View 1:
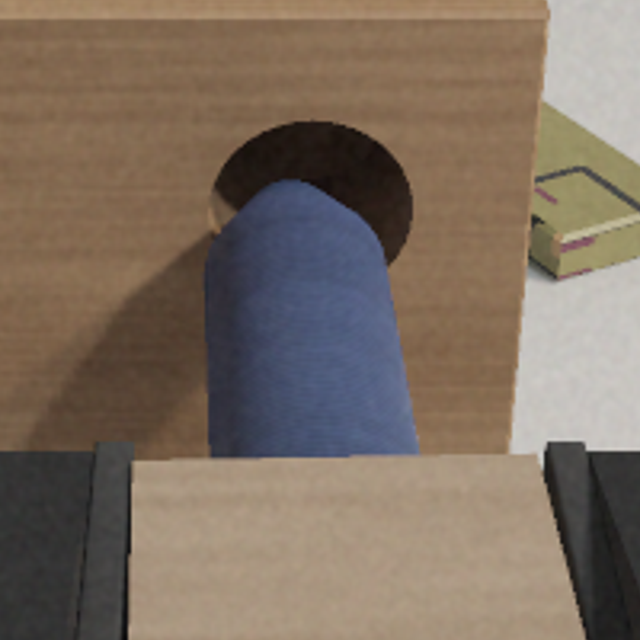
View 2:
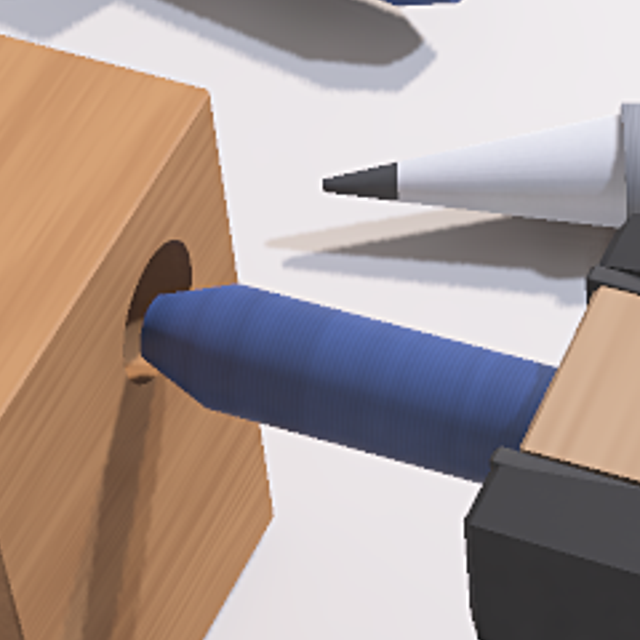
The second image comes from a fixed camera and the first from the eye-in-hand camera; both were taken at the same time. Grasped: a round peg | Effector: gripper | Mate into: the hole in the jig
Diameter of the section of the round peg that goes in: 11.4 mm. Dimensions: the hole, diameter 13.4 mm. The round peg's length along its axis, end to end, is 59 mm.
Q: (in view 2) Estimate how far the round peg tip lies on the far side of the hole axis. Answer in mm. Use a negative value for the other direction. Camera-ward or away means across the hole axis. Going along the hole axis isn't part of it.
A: 0
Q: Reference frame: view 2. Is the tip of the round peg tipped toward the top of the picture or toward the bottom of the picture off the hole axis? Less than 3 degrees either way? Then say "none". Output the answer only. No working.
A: none
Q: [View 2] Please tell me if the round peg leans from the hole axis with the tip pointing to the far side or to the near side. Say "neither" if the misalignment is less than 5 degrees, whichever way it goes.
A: neither
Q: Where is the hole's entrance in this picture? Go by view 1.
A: x=310, y=212
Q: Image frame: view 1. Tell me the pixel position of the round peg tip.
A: x=289, y=221
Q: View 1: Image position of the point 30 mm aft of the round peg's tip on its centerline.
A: x=318, y=502
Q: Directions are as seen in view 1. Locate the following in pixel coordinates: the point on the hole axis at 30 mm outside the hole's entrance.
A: x=328, y=490
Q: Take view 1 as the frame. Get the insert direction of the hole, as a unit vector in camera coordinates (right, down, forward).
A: [0.00, -0.55, 0.84]
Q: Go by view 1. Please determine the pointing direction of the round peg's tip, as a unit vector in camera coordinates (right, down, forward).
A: [-0.03, -0.55, 0.83]
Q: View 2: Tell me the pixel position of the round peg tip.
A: x=154, y=327
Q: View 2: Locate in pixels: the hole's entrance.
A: x=158, y=312
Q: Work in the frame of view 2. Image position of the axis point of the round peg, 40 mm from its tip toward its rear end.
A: x=578, y=442
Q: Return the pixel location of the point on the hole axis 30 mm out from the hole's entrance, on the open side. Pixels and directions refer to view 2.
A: x=469, y=402
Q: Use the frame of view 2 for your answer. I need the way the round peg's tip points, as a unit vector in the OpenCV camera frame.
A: [-0.93, -0.26, 0.27]
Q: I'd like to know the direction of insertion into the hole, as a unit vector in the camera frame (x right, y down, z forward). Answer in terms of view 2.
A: [-0.91, -0.28, 0.29]
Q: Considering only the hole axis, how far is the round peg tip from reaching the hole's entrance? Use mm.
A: 0 mm
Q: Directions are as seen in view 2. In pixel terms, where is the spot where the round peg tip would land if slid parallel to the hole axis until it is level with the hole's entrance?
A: x=151, y=326
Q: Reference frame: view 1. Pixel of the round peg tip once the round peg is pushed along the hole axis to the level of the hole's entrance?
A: x=289, y=219
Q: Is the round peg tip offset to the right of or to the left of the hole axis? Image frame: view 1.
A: Left
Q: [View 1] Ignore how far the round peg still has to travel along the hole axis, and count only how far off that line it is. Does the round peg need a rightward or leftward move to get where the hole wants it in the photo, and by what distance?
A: Rightward, 1 mm
